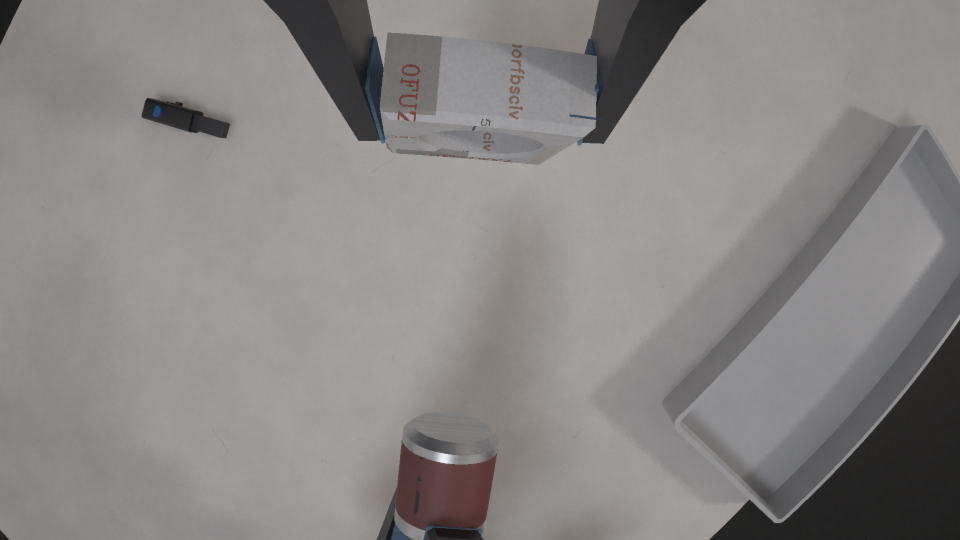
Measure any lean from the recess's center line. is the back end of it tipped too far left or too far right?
left

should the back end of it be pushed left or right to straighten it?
right

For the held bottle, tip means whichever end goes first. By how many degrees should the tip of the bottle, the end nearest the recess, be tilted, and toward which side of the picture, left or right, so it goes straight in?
4° to the left

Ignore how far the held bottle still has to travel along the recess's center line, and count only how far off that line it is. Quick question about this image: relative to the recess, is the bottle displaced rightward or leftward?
It's displaced leftward.

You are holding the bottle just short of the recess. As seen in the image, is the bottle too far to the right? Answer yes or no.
No

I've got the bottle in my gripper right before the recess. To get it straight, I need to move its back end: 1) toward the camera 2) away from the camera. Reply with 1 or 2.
1

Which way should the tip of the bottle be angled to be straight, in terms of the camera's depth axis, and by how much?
Away from the camera, 4°

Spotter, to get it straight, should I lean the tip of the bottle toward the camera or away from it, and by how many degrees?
Away from the camera, 4°

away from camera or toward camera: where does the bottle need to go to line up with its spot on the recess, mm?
toward camera, 6 mm

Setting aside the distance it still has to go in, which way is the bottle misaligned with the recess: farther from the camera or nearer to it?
Farther

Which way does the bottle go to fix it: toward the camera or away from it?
Toward the camera, 6 mm.
